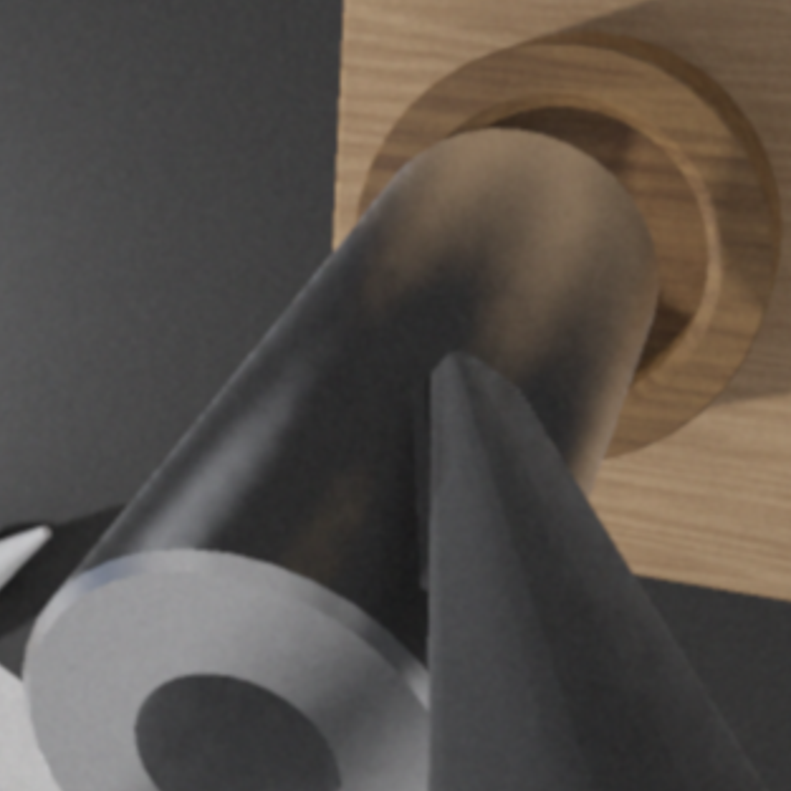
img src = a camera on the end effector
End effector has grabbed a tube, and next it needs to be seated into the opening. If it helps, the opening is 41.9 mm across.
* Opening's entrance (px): [553, 262]
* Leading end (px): [508, 275]
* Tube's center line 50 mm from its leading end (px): [395, 476]
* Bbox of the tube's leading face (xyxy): [366, 129, 658, 407]
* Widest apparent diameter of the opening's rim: 300 px
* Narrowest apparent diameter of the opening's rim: 293 px
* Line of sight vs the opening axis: 16 degrees
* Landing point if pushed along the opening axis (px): [543, 241]
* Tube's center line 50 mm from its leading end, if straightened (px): [394, 381]

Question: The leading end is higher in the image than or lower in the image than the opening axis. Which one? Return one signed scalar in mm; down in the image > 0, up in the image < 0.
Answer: -2.8

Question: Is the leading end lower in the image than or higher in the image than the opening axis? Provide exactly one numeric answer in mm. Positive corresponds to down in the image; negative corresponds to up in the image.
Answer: -2.8

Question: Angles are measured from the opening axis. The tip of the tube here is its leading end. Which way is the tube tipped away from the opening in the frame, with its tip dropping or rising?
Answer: rising

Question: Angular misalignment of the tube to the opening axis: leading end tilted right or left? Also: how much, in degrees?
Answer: 0 degrees
